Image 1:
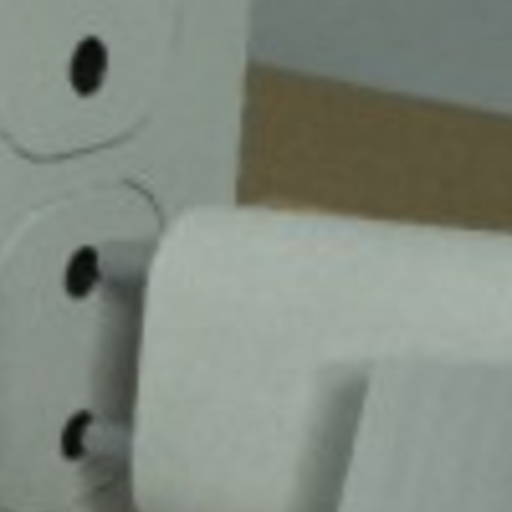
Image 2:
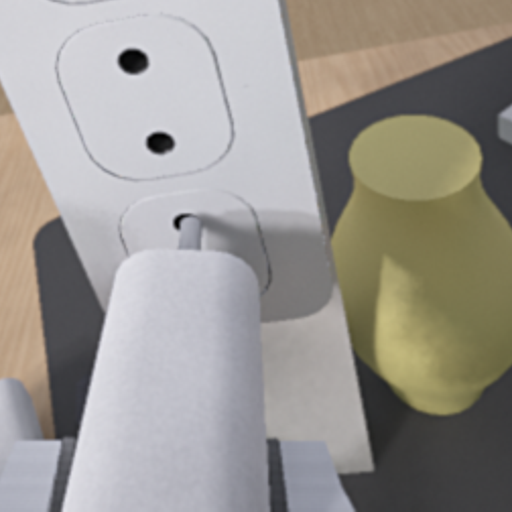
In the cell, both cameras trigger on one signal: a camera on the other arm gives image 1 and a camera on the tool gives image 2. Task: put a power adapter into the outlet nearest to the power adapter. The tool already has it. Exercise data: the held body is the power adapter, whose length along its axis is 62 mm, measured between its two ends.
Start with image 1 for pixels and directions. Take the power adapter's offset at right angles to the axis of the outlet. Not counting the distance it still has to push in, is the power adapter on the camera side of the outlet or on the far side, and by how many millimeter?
On the camera side, 1 mm.
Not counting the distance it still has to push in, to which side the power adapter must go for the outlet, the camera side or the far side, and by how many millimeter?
To the far side, 1 mm.
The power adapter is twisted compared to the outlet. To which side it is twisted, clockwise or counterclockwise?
Clockwise
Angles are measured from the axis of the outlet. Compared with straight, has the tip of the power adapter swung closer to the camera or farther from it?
farther
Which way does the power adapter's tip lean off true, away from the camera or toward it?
Away
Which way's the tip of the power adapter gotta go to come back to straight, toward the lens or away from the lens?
Toward
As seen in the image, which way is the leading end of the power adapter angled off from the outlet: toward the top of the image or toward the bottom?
bottom
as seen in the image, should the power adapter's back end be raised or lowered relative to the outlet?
it should be lowered.
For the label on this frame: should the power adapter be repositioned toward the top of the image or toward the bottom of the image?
Bottom
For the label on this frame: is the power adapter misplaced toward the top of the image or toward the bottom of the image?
Top
